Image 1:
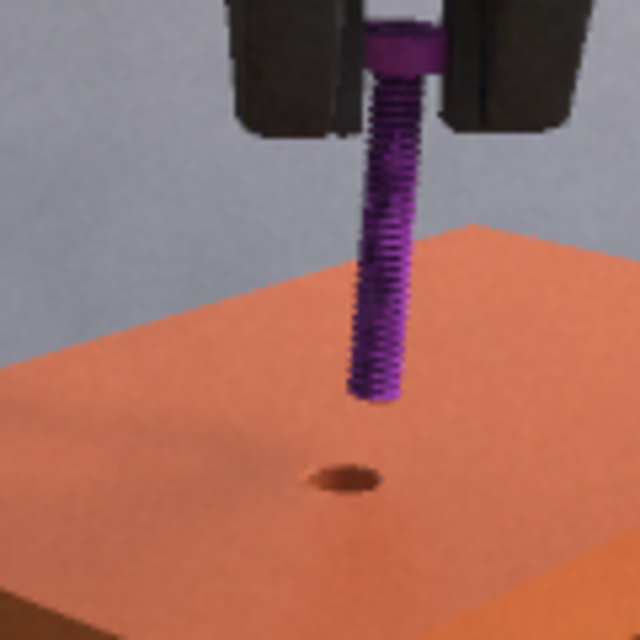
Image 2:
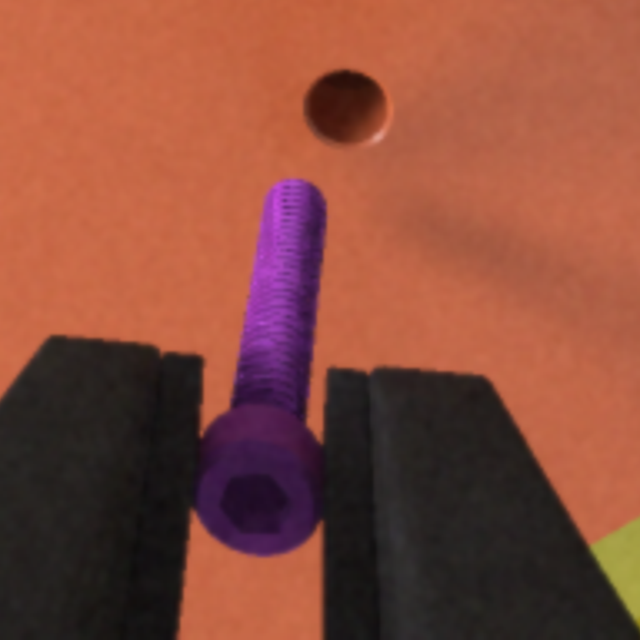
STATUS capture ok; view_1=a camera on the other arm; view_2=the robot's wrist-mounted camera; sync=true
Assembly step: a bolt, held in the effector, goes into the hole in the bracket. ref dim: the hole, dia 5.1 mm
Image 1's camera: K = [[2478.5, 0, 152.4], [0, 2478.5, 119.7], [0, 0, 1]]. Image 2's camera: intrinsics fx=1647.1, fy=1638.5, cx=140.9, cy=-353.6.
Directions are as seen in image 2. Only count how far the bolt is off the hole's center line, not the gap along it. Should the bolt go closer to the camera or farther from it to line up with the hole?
Closer
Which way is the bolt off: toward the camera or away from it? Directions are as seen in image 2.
Away from the camera, 4.4 mm.
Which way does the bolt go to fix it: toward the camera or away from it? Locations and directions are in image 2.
Toward the camera, 4.4 mm.
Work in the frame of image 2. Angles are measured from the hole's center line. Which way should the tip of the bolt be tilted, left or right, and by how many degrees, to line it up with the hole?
Left, 2 degrees
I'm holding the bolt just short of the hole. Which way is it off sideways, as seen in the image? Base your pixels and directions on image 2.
Left.
